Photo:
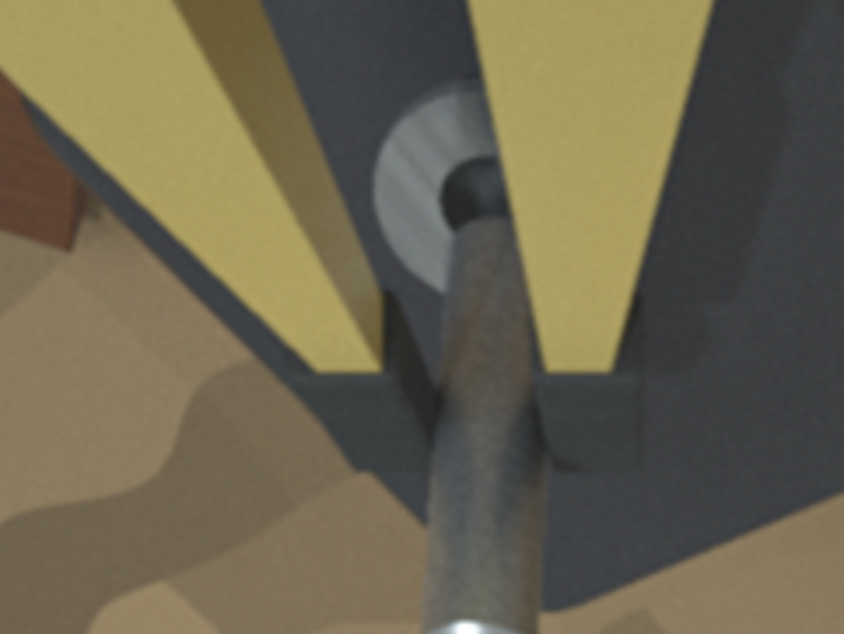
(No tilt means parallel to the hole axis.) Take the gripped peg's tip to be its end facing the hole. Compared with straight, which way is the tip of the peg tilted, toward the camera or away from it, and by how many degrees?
Toward the camera, 14°
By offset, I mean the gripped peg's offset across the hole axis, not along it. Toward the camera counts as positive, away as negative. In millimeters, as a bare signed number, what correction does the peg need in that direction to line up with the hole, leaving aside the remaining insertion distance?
-3.3
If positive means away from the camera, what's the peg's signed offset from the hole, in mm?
-3.3 mm
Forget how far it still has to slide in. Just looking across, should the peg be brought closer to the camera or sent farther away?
farther away
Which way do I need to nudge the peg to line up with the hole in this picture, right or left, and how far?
Left, 1.6 mm
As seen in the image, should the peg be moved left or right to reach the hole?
Left
